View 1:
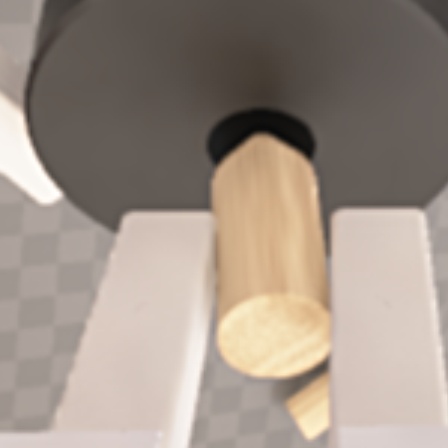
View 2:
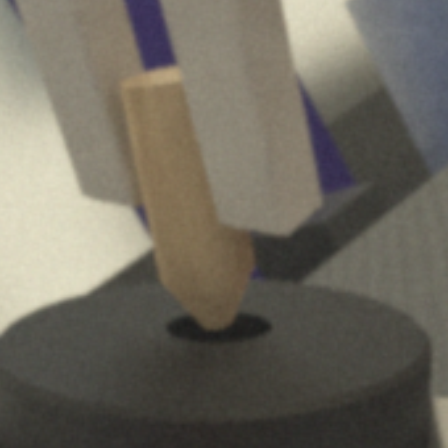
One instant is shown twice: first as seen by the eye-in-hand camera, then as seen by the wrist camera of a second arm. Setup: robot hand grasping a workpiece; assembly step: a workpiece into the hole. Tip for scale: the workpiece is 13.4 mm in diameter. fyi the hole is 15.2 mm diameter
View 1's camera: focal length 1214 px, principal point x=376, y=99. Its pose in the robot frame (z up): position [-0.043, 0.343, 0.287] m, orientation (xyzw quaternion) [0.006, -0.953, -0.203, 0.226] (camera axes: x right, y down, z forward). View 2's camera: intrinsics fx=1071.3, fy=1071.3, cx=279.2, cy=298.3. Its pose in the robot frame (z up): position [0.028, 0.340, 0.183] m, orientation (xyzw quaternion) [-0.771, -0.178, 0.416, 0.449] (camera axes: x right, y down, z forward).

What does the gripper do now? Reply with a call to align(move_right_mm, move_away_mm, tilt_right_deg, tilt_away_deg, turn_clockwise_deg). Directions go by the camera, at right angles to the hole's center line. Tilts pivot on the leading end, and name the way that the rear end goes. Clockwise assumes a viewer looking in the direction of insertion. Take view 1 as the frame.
align(0.0, 0.3, -3, 10, 0)
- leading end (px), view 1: x=261, y=147
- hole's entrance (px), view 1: x=261, y=146
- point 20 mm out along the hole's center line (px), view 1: x=259, y=262
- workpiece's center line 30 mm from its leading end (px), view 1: x=274, y=302
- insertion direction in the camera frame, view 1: [-0.06, -0.70, 0.71]
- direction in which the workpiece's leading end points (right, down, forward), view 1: [-0.13, -0.57, 0.81]
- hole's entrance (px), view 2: x=219, y=326
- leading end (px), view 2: x=217, y=323
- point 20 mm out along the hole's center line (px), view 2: x=216, y=187
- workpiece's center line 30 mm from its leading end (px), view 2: x=177, y=116
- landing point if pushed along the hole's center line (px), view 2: x=217, y=326
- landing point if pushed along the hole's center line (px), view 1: x=261, y=145
